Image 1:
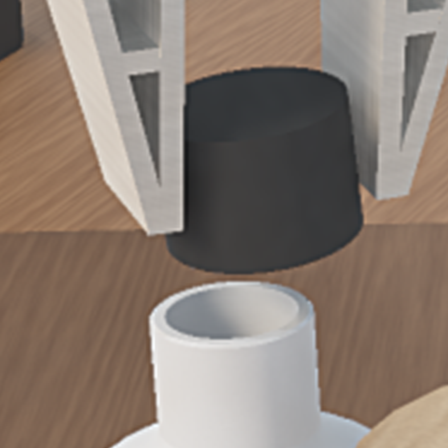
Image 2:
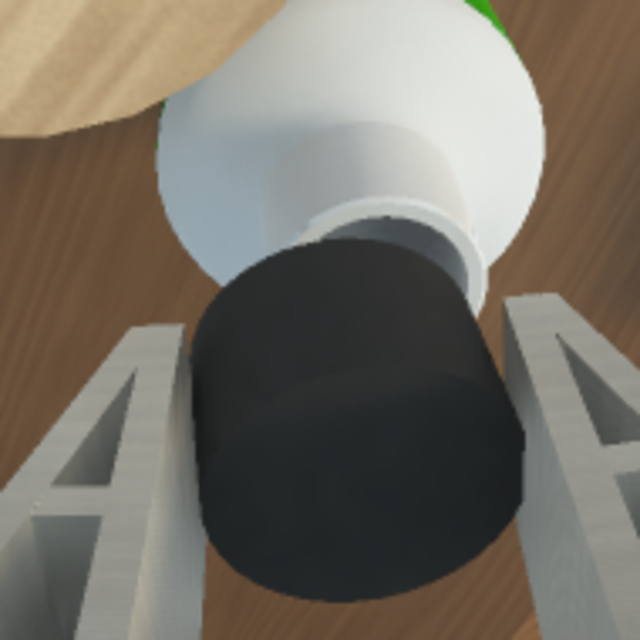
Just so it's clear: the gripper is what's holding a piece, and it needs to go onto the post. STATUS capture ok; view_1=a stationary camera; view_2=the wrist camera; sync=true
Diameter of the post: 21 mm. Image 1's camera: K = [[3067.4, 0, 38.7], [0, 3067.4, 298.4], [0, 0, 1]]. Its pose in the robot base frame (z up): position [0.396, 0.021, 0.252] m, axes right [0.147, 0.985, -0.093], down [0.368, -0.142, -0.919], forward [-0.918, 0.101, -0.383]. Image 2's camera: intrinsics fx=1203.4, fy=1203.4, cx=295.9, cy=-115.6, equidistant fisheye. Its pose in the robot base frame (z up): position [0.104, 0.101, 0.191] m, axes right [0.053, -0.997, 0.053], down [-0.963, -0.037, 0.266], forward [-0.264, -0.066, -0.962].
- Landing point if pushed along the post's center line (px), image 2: (325, 292)
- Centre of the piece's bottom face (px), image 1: (265, 233)
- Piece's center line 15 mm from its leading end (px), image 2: (362, 470)
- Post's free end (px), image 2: (378, 292)
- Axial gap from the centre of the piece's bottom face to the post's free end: 10.1 mm
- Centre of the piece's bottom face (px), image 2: (334, 357)
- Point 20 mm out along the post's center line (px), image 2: (406, 429)
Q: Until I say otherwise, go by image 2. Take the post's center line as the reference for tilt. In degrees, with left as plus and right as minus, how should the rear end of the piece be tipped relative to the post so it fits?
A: +3.8°
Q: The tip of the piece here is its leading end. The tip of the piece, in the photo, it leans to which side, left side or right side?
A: left
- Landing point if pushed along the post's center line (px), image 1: (270, 306)
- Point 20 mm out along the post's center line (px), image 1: (220, 166)
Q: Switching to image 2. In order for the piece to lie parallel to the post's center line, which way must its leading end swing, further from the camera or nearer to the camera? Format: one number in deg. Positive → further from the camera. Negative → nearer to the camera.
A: -0.1
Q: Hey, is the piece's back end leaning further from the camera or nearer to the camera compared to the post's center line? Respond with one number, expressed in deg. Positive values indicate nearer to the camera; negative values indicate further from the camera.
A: 0.1
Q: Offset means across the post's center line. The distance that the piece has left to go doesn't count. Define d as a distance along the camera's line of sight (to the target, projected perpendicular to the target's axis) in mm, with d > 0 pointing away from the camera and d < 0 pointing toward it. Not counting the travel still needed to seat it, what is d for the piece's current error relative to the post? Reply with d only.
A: -1.1
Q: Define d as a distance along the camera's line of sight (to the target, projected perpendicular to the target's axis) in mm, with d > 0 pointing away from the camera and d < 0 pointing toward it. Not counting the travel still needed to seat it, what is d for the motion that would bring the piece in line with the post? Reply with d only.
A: 1.1
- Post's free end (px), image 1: (231, 312)
